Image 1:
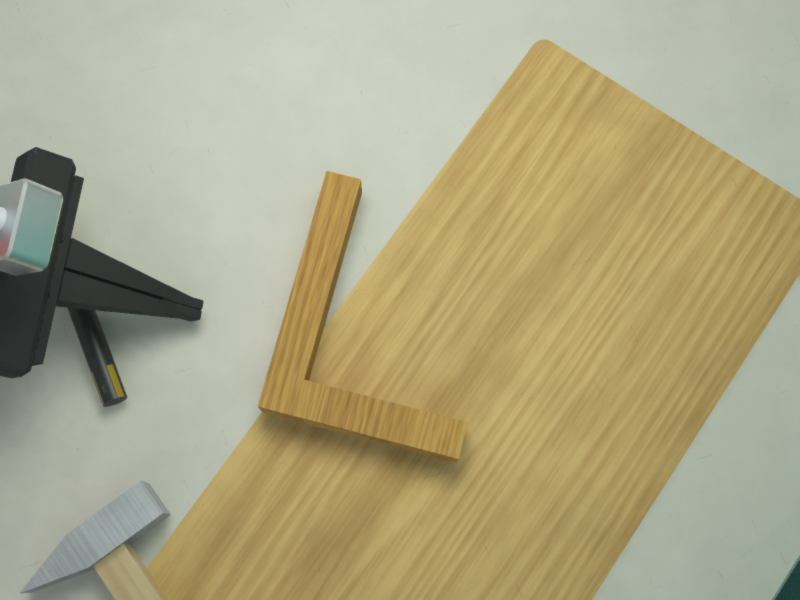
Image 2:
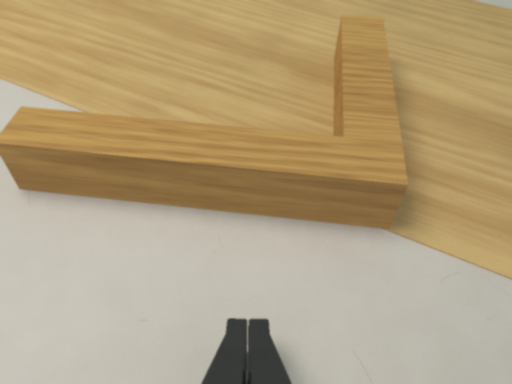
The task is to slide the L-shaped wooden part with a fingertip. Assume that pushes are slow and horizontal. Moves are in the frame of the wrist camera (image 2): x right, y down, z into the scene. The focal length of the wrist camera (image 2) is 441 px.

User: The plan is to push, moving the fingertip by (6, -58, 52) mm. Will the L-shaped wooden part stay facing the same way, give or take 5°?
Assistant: Yes.
